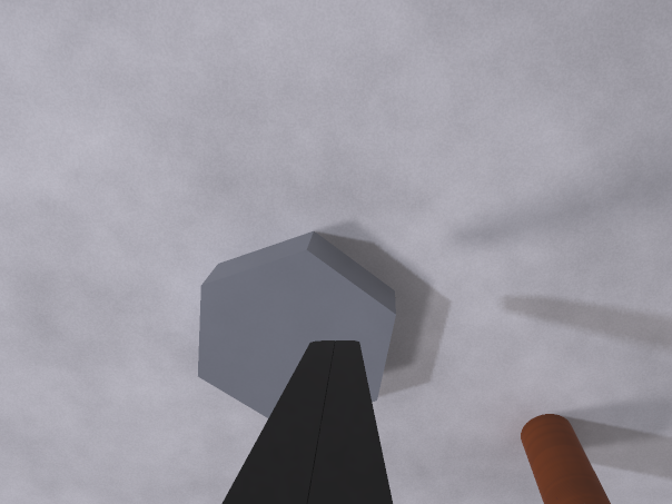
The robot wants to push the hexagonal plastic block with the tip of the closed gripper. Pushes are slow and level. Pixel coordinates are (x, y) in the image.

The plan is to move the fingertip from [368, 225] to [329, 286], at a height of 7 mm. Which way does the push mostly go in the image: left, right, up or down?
down

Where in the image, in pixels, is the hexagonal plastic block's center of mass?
[298, 332]

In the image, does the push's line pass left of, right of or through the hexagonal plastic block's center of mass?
Through it

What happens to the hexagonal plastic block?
It slides along with almost no turn.
